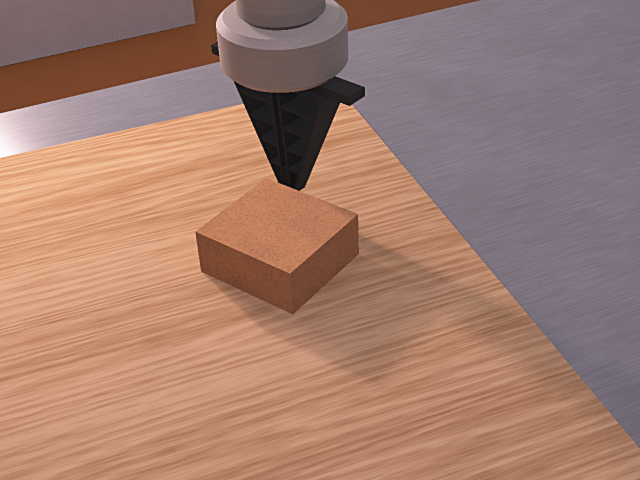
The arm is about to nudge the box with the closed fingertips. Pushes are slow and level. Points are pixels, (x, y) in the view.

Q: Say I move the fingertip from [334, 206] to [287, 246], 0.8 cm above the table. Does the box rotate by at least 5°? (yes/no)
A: no
